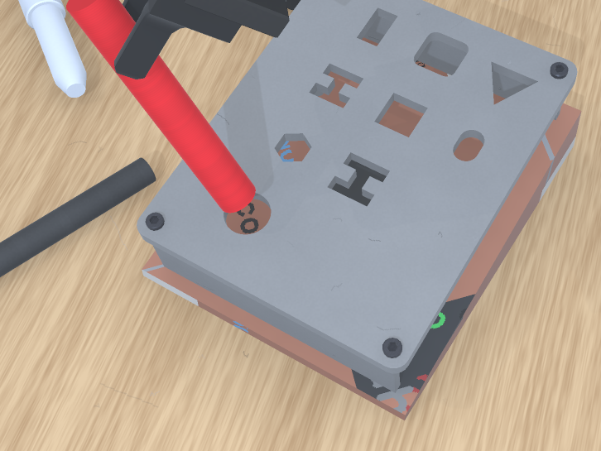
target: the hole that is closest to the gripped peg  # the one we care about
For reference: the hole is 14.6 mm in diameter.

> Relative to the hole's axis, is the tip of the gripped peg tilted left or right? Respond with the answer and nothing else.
right

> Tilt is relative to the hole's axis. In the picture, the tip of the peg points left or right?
right

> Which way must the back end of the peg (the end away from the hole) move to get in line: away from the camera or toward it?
Toward it

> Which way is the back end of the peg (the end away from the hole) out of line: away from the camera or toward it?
Away from the camera

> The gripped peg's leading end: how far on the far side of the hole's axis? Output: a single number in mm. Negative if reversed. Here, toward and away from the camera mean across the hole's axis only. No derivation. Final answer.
-1.1

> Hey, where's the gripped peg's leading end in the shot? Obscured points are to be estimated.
[237, 197]

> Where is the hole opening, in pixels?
[247, 213]

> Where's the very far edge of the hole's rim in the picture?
[240, 193]

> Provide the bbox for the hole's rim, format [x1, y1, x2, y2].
[223, 192, 270, 234]

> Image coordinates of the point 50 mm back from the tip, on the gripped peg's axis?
[145, 74]

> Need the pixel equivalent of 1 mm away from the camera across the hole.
2.9

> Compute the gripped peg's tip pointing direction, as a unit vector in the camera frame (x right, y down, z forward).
[0.43, 0.63, 0.64]

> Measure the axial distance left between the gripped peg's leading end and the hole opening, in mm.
12.6 mm

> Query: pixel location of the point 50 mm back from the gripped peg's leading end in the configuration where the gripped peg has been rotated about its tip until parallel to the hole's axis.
[205, 102]

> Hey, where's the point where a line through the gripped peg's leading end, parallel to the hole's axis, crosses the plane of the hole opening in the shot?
[244, 217]
